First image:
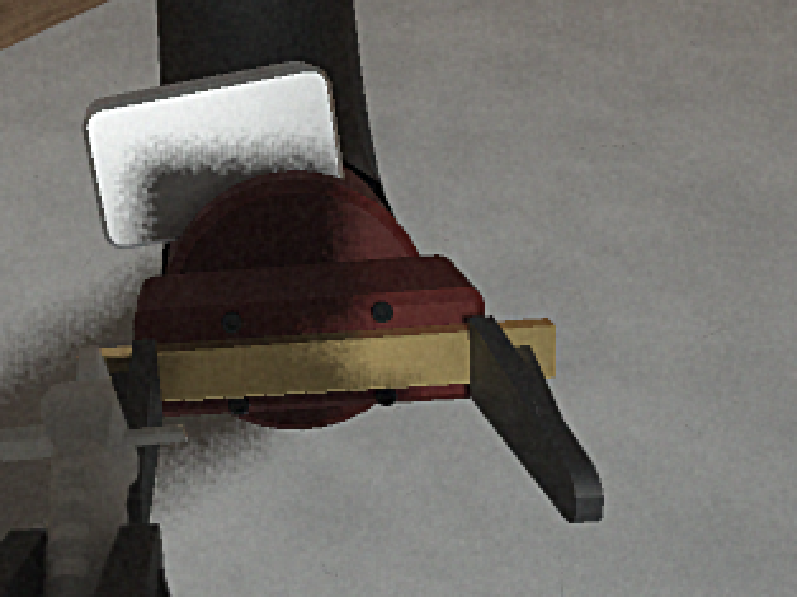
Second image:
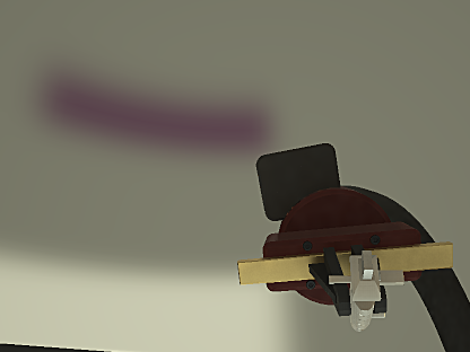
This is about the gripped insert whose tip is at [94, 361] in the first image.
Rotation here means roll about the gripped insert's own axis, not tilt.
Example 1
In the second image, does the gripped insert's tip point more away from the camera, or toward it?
toward
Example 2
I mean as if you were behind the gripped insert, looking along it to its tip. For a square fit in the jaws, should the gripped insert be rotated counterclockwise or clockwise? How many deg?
4.5° clockwise
